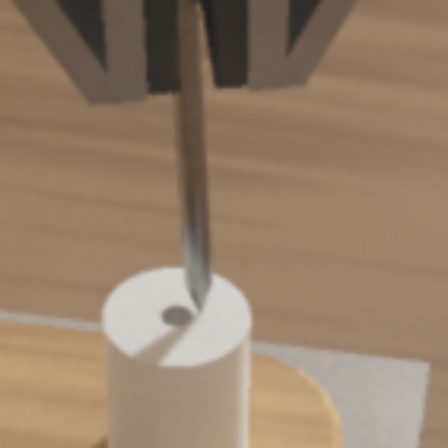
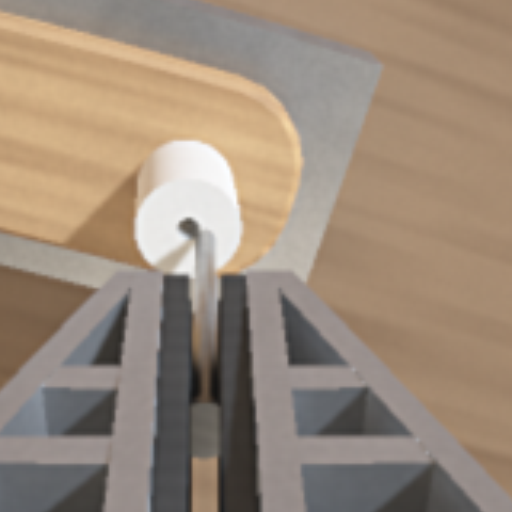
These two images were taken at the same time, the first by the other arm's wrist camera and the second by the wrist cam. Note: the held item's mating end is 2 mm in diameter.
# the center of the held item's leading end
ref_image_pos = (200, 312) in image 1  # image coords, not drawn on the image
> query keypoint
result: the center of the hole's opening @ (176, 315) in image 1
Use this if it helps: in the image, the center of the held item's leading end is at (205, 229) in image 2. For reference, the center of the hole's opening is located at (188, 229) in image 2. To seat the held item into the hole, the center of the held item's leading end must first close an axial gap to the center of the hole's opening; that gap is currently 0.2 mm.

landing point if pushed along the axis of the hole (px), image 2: (205, 228)
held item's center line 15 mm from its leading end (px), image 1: (190, 149)
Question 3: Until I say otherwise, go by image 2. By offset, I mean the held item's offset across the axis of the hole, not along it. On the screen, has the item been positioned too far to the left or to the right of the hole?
It has been positioned too far to the right.
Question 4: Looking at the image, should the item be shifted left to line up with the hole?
Yes
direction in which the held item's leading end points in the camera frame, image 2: [0.00, -0.46, 0.89]
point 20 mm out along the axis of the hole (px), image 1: (174, 89)
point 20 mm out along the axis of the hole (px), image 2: (195, 313)
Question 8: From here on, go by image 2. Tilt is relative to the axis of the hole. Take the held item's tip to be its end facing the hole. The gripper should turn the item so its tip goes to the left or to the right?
So the tip goes to the left.
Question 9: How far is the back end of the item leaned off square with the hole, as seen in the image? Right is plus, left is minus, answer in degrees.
-3°
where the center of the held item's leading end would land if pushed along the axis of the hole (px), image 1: (200, 313)
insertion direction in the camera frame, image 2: [-0.04, -0.44, 0.90]
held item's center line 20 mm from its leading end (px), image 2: (205, 317)
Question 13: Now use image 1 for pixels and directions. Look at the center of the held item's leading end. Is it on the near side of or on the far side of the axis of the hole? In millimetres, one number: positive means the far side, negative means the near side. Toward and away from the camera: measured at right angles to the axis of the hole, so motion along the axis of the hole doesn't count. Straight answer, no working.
0
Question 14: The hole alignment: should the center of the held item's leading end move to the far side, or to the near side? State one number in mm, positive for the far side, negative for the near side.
0
